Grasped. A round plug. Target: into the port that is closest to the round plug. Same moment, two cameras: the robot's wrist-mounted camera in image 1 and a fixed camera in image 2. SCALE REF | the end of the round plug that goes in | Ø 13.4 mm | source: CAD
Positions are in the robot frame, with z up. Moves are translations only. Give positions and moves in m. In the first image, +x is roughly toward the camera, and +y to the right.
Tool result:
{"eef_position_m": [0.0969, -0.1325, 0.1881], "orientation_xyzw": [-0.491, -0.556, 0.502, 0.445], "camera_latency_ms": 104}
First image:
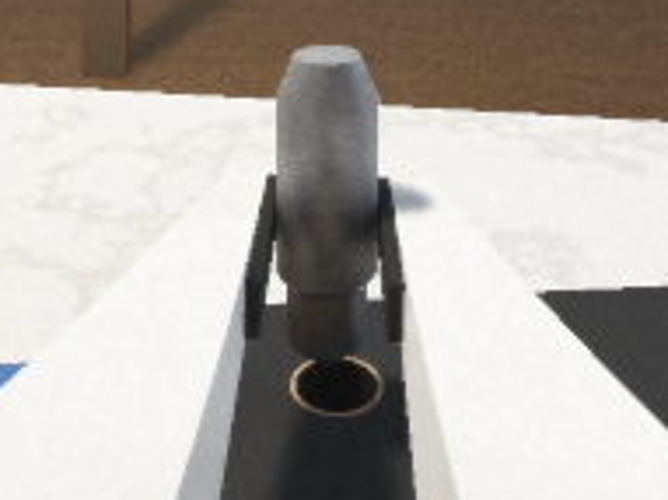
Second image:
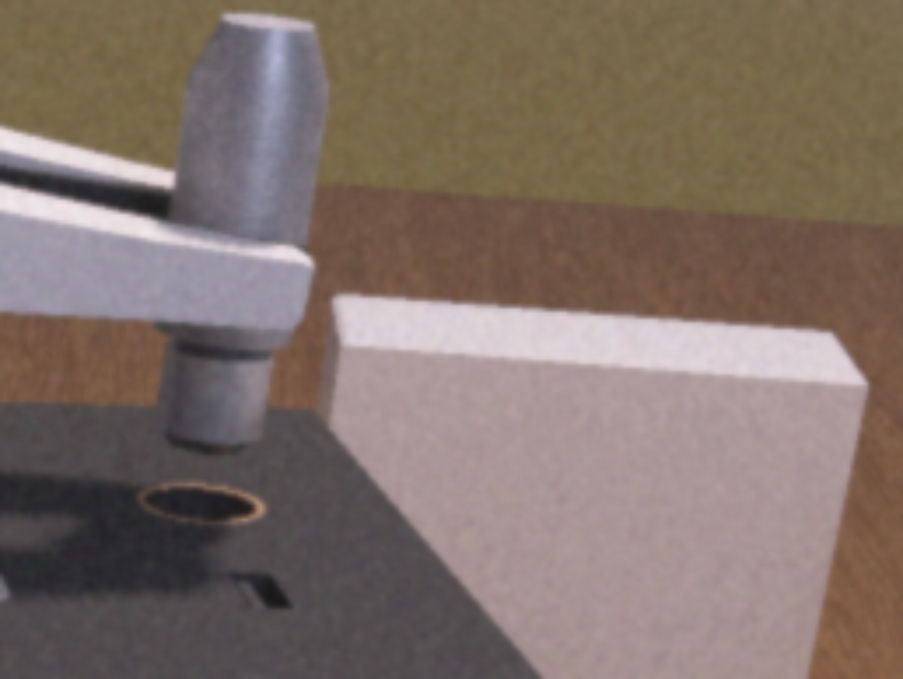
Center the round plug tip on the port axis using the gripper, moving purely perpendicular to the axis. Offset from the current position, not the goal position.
[-0.0003, 0.0019, 0.0000]

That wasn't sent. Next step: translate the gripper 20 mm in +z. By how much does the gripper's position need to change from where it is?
[0.0000, 0.0000, 0.0200]
